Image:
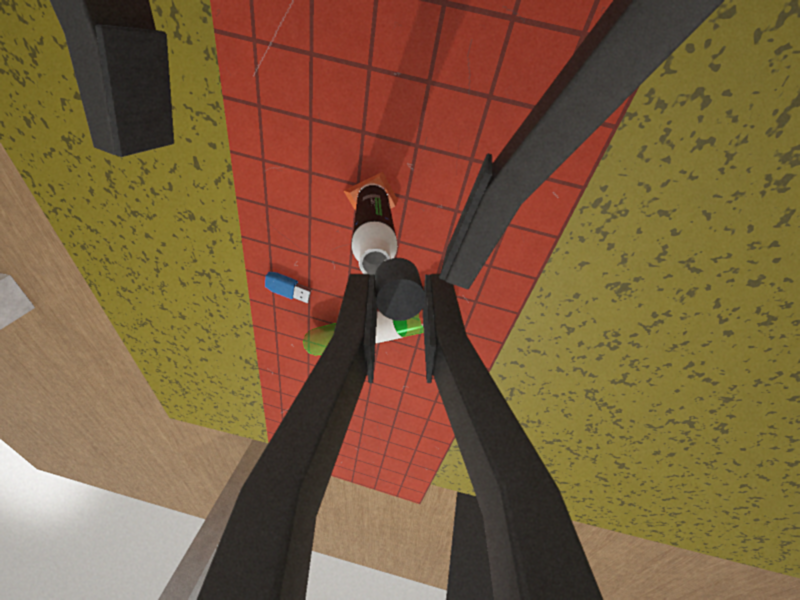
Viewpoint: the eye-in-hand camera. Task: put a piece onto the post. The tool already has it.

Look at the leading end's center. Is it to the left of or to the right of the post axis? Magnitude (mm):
7 mm right
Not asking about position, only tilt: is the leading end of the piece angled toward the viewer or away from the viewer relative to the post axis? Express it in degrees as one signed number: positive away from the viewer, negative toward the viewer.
-4
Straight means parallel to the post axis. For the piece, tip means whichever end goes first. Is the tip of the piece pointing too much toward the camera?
Yes
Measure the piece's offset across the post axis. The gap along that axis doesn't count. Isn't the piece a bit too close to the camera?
No
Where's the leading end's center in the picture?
[396, 277]
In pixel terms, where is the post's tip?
[375, 263]
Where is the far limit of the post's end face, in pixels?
[377, 278]
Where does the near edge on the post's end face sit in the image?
[373, 248]
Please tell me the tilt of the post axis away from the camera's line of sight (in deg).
24
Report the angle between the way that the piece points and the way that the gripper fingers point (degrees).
14
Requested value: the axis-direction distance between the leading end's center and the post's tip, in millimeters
6
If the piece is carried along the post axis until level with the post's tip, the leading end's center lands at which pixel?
[395, 270]
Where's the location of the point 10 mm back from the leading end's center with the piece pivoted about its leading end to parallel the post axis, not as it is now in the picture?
[398, 290]
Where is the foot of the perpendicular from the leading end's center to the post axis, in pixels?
[375, 270]
